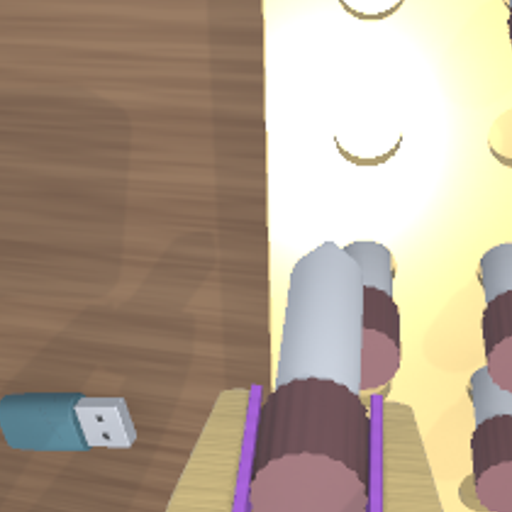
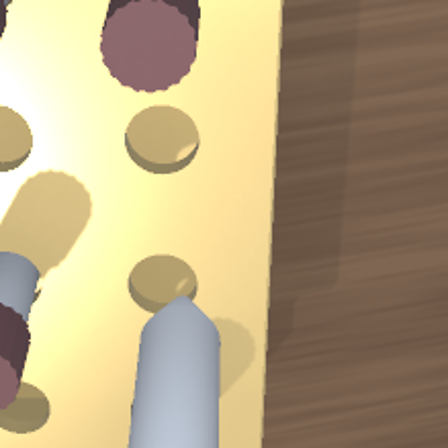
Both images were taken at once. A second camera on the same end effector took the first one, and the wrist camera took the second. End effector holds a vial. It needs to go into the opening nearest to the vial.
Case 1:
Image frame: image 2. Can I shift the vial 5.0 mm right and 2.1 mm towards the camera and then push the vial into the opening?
Not yet. That move goes the wrong way. Move the vial 5.0 mm left and 2.1 mm towards the camera. Then push it straight in.
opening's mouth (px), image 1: x=368, y=136
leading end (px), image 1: x=329, y=248
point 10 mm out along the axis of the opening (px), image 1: x=367, y=162
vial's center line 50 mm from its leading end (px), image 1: x=308, y=497
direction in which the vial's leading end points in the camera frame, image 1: [0.10, -0.53, 0.84]
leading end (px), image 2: x=182, y=303
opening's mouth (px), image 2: x=161, y=140
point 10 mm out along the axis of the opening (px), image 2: x=158, y=169
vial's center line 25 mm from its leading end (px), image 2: x=174, y=425
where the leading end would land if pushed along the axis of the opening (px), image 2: x=194, y=156
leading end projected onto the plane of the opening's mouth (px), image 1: x=338, y=121

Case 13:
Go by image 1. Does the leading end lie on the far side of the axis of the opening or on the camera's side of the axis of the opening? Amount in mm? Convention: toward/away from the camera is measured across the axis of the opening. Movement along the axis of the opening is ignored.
camera's side, 2.5 mm
